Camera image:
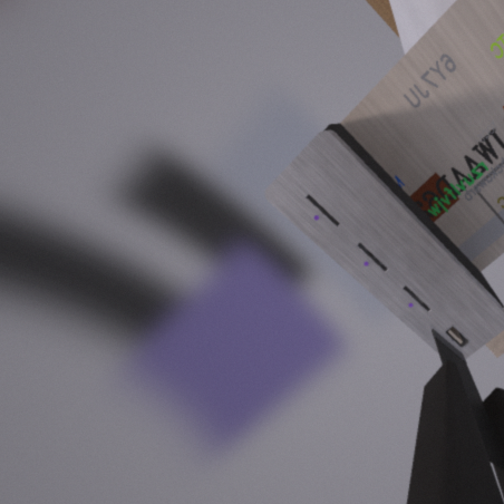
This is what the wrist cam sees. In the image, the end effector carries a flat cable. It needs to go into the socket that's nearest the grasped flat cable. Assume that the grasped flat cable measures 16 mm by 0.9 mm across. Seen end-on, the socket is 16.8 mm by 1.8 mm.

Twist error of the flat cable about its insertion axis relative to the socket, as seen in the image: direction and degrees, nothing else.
counterclockwise 3°
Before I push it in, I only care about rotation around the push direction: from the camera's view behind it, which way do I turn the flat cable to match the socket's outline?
Clockwise
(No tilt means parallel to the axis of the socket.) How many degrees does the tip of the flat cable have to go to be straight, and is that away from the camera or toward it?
4°, toward the camera
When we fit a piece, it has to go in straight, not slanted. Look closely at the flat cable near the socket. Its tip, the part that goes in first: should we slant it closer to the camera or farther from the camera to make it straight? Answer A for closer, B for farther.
A
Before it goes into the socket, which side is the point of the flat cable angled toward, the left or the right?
It's angled toward the left.
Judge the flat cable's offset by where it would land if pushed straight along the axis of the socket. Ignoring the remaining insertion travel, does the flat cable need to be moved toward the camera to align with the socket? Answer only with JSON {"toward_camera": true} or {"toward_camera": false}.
{"toward_camera": true}
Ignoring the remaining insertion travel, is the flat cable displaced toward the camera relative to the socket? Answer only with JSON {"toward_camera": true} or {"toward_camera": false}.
{"toward_camera": false}
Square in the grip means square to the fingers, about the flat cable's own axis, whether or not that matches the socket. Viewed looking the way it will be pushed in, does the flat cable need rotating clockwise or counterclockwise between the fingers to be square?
counterclockwise
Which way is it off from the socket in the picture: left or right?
Right
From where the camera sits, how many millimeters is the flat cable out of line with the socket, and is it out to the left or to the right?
7.2 mm, to the right
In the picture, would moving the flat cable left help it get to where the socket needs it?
Yes
